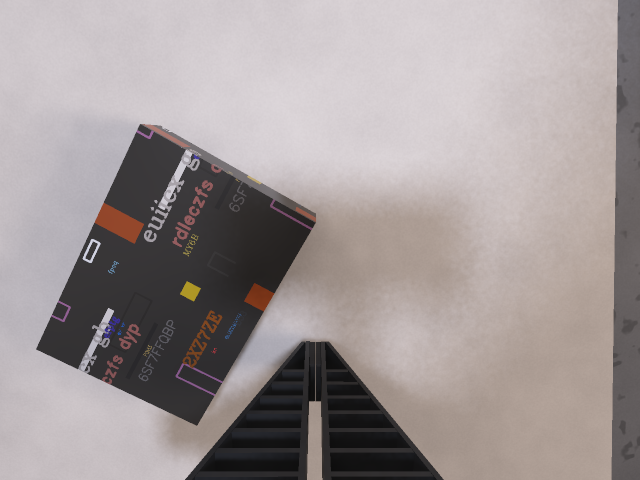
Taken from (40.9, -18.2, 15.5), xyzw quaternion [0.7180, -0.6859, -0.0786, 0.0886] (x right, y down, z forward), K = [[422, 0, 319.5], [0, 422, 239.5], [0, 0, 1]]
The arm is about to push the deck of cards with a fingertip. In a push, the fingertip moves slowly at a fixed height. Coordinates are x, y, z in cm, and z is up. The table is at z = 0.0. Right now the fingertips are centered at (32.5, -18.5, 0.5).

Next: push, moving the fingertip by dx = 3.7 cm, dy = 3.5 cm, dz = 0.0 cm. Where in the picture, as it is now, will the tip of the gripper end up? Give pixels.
(223, 263)

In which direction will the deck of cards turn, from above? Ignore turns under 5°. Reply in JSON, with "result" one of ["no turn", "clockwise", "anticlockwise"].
{"result": "anticlockwise"}
